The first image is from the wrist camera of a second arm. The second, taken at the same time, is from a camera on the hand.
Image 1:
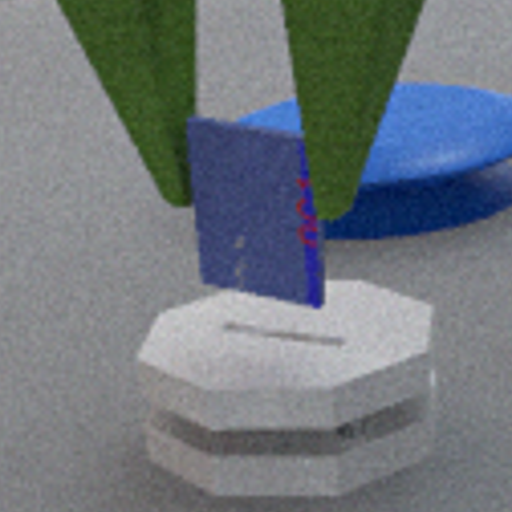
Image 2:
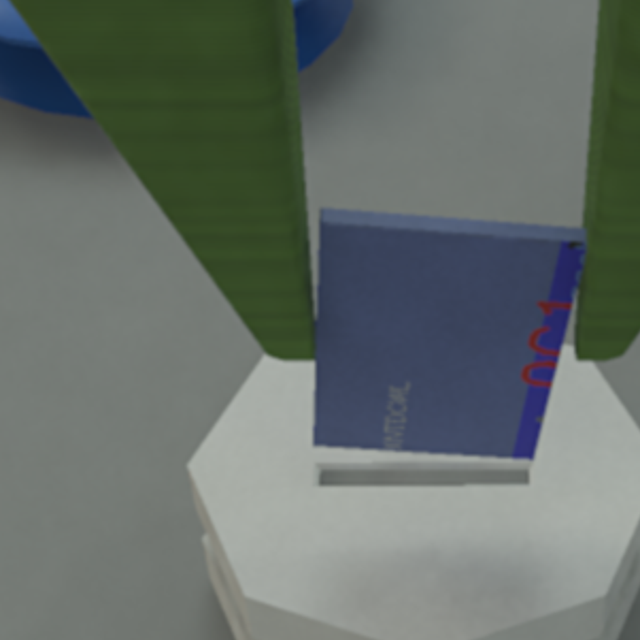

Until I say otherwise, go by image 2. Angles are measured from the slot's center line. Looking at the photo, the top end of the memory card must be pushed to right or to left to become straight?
left
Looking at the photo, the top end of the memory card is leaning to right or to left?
right
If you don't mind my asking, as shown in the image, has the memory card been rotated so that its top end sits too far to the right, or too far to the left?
Its top end sits 5° too far to the right.
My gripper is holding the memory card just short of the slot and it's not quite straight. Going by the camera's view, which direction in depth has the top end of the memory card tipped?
Toward the camera
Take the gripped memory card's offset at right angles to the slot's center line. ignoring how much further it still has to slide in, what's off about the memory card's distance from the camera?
it's too close
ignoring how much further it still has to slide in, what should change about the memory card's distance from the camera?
make it farther
